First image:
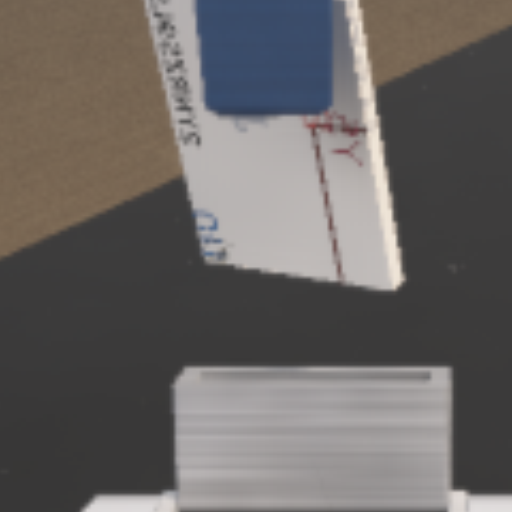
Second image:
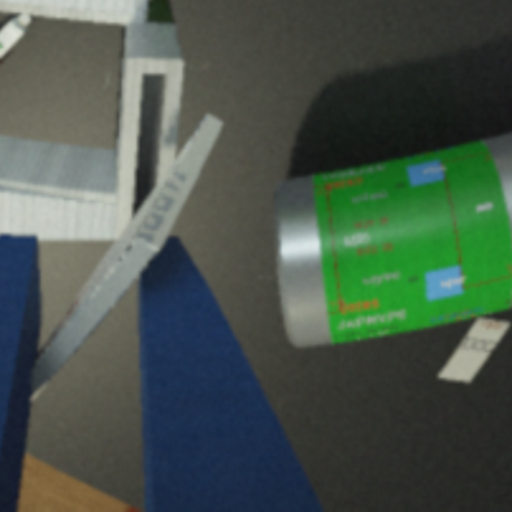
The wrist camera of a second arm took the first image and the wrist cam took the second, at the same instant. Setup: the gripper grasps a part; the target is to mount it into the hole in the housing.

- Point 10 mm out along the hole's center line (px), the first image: (312, 286)
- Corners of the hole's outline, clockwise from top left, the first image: (201, 372), (431, 372), (429, 381), (194, 381)
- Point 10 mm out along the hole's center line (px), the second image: (150, 194)
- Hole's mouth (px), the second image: (147, 156)
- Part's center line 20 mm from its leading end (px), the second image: (115, 270)
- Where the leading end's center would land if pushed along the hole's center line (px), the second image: (158, 148)
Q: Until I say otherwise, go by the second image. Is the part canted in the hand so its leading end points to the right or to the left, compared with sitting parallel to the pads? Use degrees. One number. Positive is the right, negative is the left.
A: 16
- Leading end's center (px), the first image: (301, 272)
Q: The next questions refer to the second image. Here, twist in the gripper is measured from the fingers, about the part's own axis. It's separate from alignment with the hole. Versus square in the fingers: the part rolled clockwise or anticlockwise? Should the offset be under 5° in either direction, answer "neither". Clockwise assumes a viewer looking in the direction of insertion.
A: Clockwise
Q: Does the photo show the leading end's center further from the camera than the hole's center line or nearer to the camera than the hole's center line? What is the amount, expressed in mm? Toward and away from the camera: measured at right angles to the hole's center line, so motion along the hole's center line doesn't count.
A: Nearer, 1.1 mm
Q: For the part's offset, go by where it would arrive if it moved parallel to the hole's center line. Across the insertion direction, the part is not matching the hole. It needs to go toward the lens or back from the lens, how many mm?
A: Back from the lens, 1.1 mm.
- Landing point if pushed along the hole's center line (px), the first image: (304, 372)
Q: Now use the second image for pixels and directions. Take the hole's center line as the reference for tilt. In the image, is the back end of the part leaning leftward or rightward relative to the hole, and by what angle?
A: Leftward, 16°
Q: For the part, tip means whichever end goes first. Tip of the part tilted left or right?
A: Right
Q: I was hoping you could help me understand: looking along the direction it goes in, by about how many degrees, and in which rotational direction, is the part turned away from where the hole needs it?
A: 26° clockwise
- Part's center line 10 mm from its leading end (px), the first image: (285, 189)
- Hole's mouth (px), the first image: (314, 376)
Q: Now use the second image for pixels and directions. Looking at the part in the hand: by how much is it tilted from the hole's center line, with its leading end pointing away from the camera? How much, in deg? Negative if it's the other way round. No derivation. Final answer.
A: 9
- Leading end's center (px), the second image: (163, 191)
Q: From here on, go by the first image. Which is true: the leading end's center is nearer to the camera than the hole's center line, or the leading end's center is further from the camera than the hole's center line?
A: Further
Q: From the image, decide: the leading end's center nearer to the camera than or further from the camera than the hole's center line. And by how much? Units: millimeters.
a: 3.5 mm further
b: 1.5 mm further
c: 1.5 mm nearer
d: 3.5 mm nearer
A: b
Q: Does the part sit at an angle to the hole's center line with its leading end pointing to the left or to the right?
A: Right
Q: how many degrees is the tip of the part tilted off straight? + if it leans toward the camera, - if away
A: -16°
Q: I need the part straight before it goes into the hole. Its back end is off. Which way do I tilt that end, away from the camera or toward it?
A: Away from the camera.
